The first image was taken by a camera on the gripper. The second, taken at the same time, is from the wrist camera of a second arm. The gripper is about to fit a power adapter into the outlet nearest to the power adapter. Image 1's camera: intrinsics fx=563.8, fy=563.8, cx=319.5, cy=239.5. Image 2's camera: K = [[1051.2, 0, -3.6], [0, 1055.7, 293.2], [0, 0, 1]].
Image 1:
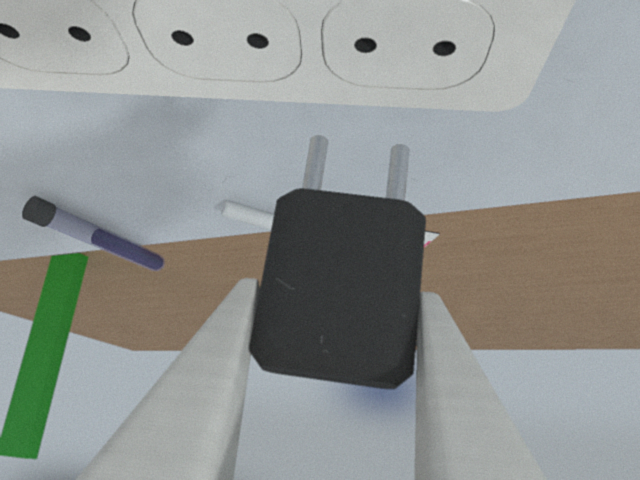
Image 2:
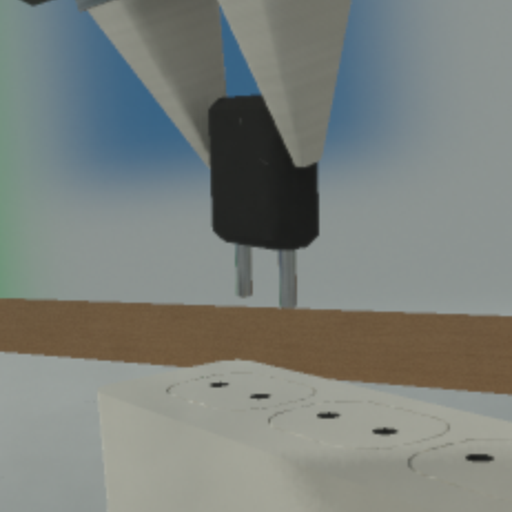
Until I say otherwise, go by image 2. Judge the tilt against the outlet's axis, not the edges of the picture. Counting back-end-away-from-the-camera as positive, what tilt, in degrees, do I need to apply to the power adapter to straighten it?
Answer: 2 degrees

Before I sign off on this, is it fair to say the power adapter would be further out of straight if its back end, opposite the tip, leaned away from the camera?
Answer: No

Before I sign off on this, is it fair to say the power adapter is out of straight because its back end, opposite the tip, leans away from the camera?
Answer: No

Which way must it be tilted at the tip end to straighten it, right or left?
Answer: right

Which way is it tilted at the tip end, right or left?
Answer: left

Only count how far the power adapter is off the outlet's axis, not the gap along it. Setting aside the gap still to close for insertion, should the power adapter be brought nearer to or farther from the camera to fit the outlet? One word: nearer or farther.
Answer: farther

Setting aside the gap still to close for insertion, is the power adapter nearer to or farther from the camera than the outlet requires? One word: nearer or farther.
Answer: nearer

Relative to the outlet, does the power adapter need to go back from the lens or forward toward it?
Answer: Back from the lens, 5 mm.

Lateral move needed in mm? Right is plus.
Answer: -9 mm

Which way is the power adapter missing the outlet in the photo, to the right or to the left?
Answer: It's missing it to the right.
